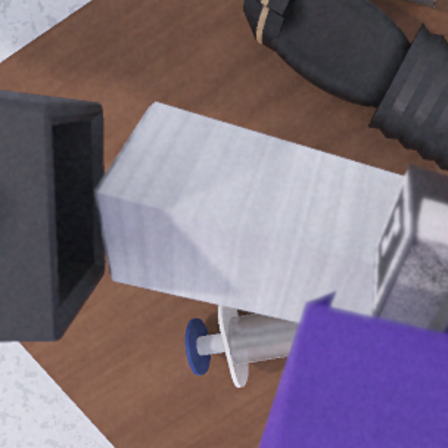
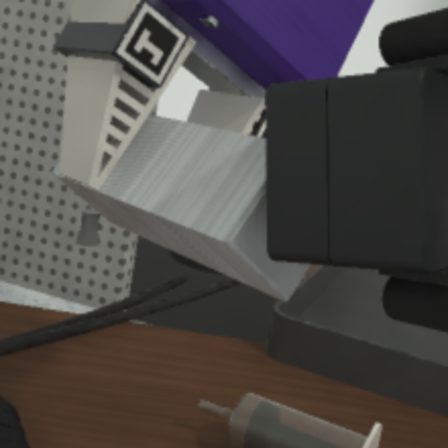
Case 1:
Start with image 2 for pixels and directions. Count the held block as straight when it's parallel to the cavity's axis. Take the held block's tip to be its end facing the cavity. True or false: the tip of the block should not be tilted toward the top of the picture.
False
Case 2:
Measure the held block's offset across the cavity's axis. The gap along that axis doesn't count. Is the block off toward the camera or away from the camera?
toward the camera
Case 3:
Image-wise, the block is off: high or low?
Low
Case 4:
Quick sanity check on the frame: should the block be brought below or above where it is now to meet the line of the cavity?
Above
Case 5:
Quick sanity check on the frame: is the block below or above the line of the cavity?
Below
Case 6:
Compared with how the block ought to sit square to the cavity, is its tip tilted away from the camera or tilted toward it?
Toward it
